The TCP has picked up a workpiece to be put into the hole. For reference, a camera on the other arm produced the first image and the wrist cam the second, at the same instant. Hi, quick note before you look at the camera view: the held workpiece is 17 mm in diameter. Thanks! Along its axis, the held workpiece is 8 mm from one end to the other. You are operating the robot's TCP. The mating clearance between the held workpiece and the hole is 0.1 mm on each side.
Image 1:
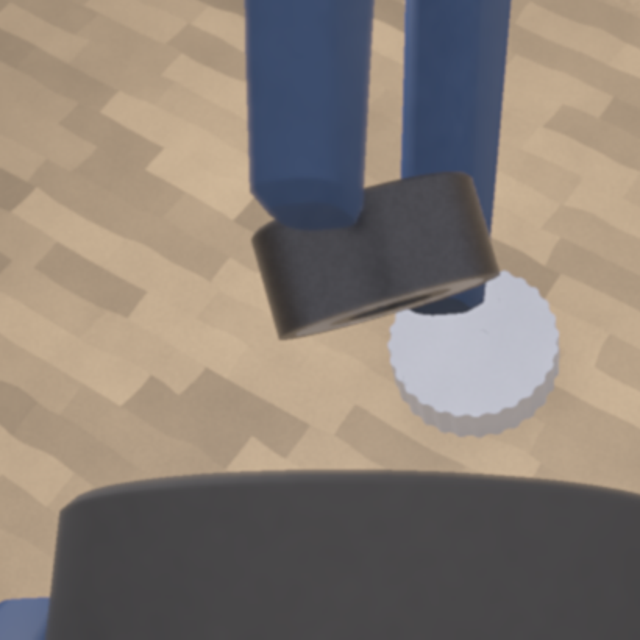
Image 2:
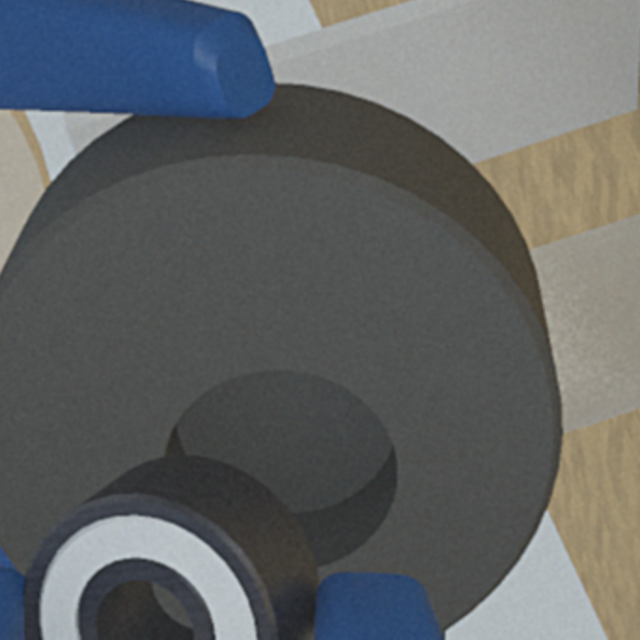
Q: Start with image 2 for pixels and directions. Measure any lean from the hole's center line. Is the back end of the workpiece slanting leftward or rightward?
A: It slants leftward.
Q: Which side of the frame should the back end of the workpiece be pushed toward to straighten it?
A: Right
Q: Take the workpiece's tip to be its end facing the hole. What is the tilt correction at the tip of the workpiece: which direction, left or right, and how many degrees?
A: Left, 19°
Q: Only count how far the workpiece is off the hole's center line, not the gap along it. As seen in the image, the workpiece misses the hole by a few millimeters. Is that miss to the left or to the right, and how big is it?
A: To the left, 5 mm
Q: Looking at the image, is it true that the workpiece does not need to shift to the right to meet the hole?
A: No
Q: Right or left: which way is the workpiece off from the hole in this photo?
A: It's off to the left.
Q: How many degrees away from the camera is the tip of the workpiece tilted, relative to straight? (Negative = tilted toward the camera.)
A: 11°
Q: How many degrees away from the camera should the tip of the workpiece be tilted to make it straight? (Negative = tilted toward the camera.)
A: -11°
